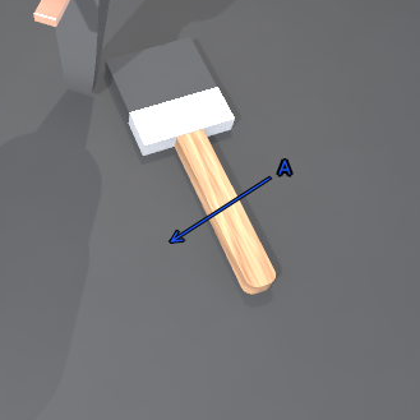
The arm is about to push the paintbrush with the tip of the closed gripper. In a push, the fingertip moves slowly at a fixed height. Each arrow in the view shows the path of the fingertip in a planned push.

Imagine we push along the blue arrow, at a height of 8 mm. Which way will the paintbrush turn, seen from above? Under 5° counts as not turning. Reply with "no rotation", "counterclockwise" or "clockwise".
clockwise
